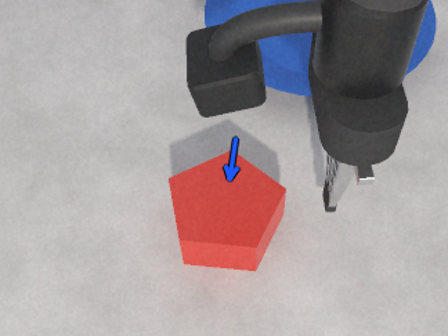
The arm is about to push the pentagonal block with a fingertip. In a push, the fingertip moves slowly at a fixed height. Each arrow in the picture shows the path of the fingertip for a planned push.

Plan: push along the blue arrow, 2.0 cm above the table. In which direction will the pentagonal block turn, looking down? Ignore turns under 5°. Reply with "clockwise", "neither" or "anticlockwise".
neither
